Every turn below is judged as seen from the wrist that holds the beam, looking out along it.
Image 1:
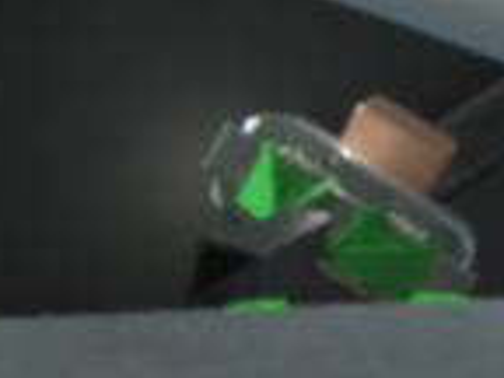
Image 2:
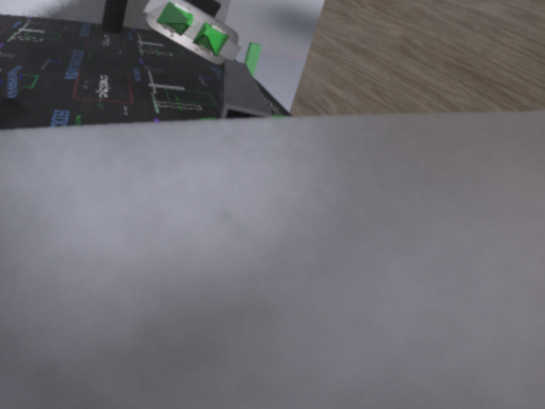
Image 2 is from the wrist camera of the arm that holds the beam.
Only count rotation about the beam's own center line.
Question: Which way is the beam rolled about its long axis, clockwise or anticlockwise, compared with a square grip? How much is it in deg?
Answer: clockwise, 16°
